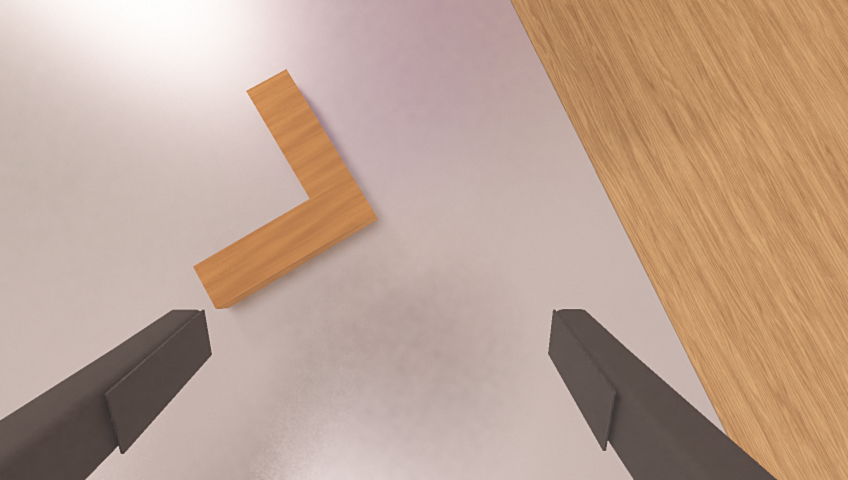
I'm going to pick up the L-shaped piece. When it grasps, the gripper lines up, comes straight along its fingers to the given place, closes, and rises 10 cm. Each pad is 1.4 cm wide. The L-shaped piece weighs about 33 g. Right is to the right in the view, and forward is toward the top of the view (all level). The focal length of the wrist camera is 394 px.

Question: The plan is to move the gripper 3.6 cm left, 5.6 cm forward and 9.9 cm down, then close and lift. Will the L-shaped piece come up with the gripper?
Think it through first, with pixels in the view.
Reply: Open fingertips: [245, 211] and [418, 211]
Their height above the table: 0.7 cm
Way in: clear.
The fingers overlap it by 1.0 cm from their tips.
Width at the pads: 5.6 cm
Once gripped, the pads press on it about 25° from head-on.
Weight: about 33 g
Center of mass: [294, 195]
The pads can hold that.
Answer: Yes.

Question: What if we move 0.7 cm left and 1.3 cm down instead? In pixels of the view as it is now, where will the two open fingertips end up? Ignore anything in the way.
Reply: [206, 328] and [513, 328]

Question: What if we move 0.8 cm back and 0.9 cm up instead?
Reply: [188, 367] and [562, 366]

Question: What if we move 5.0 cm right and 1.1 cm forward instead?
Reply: [390, 291] and [721, 291]

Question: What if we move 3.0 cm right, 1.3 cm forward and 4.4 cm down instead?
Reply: [347, 289] and [586, 289]
